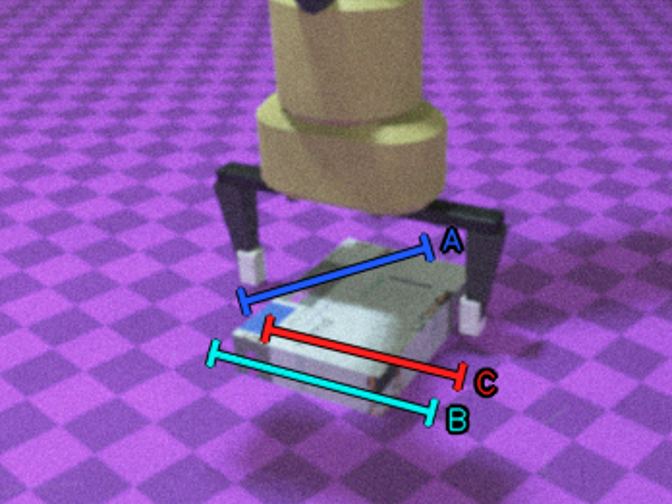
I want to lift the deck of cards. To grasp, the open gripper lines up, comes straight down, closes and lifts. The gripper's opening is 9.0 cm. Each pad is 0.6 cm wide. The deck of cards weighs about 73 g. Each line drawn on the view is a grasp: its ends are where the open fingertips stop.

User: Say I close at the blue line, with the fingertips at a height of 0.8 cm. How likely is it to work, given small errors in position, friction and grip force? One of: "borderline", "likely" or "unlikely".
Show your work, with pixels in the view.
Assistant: Open fingertips: [243, 301] and [427, 247]
Way in: clear.
The fingers overlap it by 1.0 cm from their tips.
They meet a corner or a slope.
That's too steep for friction to hold.
Answer: unlikely
